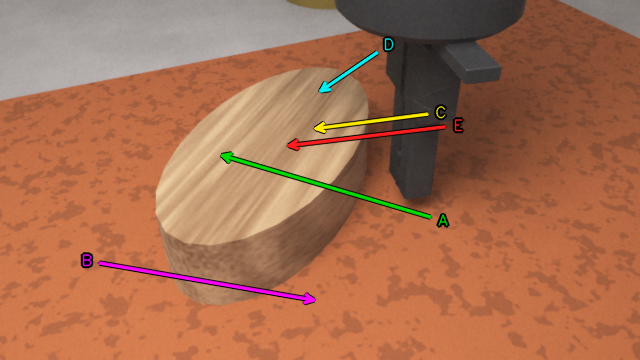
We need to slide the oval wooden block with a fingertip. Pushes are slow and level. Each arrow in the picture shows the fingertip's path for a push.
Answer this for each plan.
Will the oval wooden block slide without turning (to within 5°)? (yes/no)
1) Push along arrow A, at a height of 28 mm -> no
